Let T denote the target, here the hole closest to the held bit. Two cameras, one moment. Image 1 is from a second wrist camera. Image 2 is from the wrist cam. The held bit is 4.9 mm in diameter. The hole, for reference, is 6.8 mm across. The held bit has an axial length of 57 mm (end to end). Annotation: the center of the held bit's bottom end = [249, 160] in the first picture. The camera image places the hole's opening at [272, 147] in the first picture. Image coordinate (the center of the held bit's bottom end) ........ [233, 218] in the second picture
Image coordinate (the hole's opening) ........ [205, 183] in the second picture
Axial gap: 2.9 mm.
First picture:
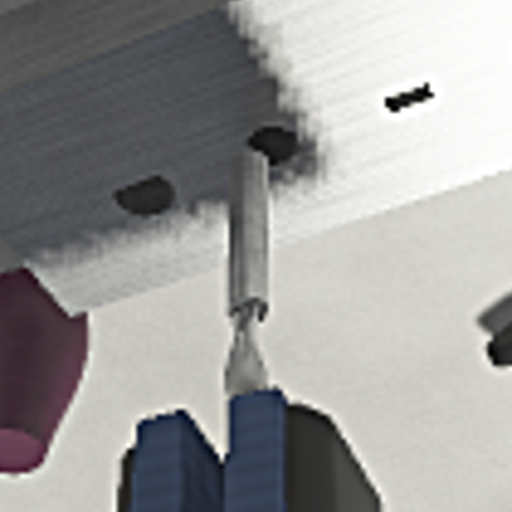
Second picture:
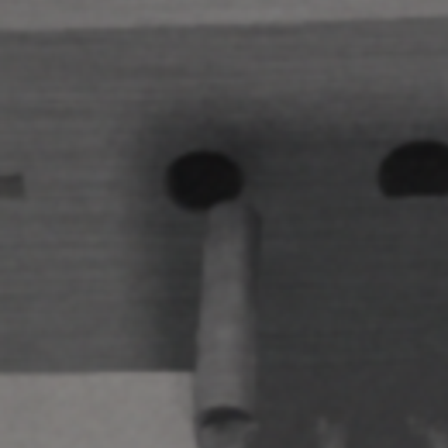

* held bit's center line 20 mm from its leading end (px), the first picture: [248, 277]
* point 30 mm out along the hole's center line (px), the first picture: [275, 326]
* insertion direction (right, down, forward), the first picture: [0.00, -0.63, 0.77]
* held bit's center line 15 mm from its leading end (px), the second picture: [228, 337]
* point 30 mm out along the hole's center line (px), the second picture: [187, 432]
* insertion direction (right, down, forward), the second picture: [-0.02, -0.45, 0.89]
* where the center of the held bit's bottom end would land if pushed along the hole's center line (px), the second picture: [235, 197]
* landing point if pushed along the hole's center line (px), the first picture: [249, 145]

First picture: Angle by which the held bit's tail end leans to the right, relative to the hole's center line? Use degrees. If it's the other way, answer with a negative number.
0

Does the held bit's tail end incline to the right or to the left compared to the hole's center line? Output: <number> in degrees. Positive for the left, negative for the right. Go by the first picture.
0

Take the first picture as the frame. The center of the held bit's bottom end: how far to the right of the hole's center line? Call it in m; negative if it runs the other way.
-0.003

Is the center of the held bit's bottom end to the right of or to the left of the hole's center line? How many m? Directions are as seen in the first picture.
0.003 m left

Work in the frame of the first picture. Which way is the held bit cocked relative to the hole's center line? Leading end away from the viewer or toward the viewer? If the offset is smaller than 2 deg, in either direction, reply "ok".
ok
